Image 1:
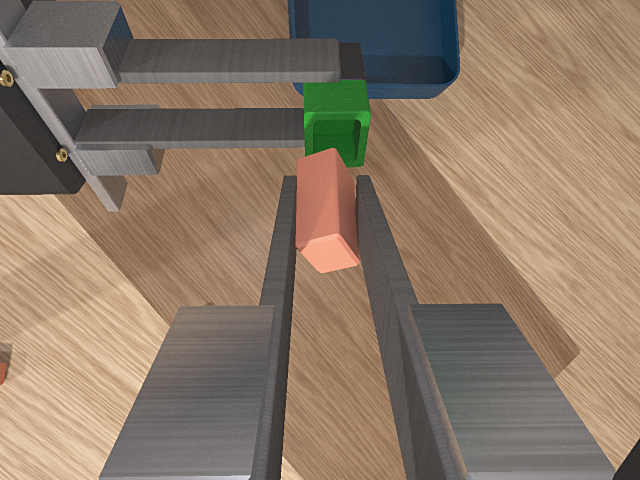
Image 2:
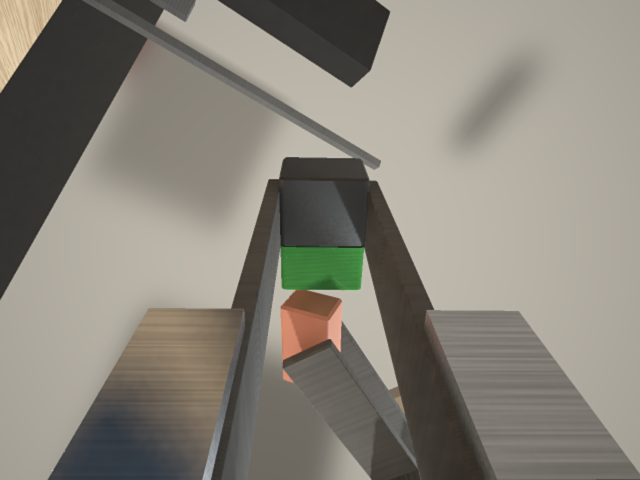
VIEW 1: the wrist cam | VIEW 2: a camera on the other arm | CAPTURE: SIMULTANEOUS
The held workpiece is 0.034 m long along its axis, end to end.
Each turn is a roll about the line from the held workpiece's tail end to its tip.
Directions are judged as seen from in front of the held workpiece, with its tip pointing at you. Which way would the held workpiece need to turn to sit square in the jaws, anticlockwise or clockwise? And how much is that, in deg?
Anticlockwise, 25°

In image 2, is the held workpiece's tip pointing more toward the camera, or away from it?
Toward

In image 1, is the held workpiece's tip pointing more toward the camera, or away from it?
Away
